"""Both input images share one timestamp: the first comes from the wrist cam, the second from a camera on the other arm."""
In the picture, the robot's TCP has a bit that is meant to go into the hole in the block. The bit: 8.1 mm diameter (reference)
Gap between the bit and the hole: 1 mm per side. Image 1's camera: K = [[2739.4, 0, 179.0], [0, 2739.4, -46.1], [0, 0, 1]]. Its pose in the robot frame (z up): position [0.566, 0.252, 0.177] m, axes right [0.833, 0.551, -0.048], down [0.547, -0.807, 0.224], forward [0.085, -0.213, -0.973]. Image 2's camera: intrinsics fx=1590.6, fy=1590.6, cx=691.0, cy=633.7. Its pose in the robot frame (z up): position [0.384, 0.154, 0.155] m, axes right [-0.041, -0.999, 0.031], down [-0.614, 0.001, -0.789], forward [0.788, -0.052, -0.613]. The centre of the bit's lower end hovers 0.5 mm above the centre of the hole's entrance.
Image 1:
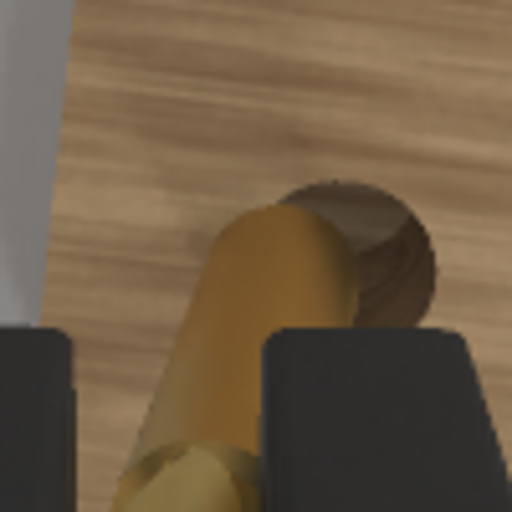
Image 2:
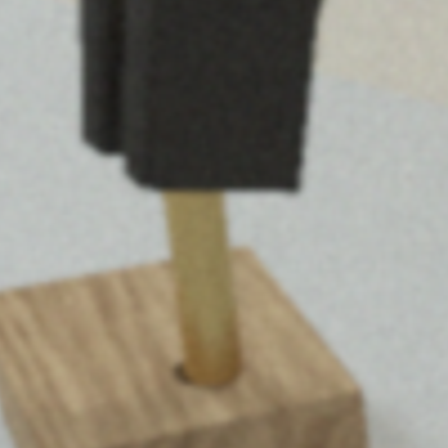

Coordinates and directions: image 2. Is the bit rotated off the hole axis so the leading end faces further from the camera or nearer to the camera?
further

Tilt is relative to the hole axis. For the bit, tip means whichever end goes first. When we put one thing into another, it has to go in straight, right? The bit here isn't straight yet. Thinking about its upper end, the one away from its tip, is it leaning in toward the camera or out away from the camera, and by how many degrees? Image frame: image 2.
In toward the camera, 5 degrees.

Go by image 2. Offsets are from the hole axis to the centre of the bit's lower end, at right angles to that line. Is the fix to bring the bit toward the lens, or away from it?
Away from the lens, 2.8 mm.

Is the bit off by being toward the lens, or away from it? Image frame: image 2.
Toward the lens, 2.8 mm.

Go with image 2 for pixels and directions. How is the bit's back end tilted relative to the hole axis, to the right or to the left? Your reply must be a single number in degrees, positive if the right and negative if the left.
2

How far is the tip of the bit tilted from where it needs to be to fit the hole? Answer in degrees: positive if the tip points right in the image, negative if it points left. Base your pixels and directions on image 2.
-2°
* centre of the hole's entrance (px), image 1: (339, 272)
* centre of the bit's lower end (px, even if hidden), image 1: (284, 273)
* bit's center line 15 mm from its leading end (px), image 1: (250, 383)
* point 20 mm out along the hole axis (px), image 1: (343, 421)
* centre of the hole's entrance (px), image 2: (208, 369)
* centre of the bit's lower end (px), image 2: (214, 375)
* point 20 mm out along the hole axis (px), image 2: (185, 241)
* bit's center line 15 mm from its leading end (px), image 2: (204, 283)
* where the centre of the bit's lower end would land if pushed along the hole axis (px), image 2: (215, 378)
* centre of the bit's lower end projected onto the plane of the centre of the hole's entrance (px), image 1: (284, 270)

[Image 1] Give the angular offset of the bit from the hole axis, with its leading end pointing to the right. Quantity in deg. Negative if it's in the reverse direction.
6

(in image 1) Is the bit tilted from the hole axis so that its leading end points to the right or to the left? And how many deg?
right, 6°
